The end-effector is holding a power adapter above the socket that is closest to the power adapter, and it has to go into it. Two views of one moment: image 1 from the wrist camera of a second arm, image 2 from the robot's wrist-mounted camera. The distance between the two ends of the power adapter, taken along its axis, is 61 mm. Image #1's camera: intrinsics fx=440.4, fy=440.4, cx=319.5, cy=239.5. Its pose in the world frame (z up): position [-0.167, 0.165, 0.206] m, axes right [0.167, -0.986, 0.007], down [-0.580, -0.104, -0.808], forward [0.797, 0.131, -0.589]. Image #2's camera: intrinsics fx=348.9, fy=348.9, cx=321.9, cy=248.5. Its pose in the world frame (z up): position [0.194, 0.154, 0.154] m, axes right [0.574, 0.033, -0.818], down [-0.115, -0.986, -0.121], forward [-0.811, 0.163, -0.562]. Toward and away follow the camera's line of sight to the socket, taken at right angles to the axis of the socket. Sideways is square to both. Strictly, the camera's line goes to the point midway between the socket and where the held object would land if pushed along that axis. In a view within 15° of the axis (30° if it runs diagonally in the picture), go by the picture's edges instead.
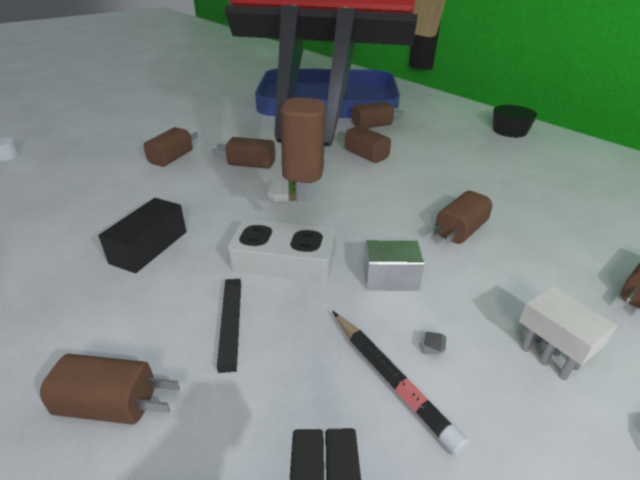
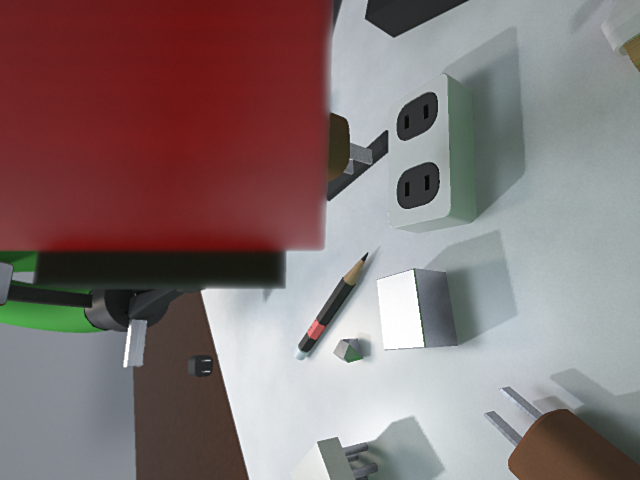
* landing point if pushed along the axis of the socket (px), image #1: [303, 239]
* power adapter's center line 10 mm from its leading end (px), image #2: [344, 157]
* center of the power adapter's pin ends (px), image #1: [302, 195]
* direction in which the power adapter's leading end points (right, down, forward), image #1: [-0.03, 0.80, 0.60]
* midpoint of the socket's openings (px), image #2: [416, 185]
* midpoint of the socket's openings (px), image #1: [306, 240]
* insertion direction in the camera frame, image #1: [-0.01, 0.81, 0.59]
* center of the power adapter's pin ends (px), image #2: [361, 162]
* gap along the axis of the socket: 37 mm
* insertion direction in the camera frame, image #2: [0.82, 0.12, 0.56]
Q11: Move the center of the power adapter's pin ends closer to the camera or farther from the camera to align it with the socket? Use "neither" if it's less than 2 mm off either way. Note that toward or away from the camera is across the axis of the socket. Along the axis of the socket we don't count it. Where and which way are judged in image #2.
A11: neither
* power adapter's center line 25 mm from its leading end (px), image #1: [303, 161]
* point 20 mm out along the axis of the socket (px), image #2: [388, 176]
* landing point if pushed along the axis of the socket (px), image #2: [417, 181]
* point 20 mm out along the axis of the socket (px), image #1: [306, 216]
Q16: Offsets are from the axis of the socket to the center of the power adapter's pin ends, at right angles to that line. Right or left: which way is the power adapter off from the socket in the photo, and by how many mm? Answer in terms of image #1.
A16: Left, 2 mm
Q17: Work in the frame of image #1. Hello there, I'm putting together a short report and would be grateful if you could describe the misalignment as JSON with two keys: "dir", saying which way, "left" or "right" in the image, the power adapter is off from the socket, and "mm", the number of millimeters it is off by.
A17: {"dir": "left", "mm": 2}
